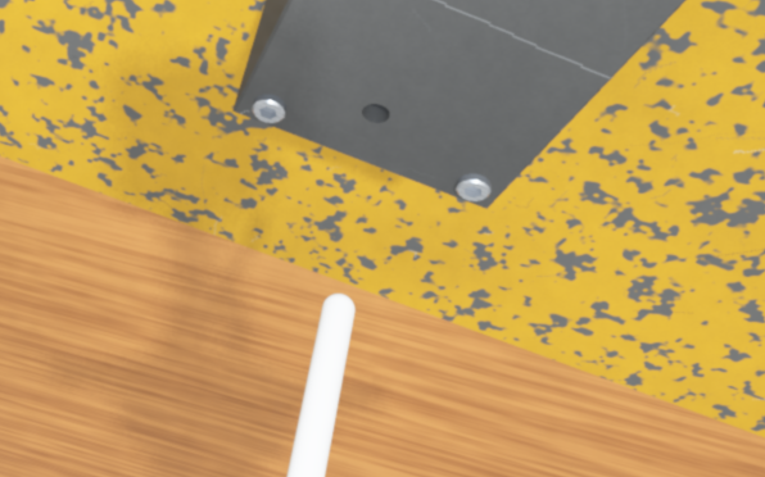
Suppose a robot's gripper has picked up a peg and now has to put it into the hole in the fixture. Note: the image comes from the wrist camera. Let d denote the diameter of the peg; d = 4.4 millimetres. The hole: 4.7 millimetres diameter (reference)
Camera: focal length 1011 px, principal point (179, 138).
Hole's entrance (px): (375, 113)
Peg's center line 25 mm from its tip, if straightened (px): (310, 468)
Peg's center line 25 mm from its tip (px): (308, 463)
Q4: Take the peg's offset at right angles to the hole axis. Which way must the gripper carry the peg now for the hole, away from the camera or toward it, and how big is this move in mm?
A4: Away from the camera, 9.7 mm.
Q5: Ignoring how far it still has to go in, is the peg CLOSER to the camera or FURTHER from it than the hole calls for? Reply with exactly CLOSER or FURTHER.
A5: CLOSER
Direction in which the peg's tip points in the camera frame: [0.26, -0.70, 0.66]
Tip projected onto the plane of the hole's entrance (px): (381, 73)
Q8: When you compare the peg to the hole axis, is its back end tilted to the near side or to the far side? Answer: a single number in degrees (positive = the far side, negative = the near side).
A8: -2.7
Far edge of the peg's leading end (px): (340, 300)
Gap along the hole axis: 44.0 mm
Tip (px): (341, 296)
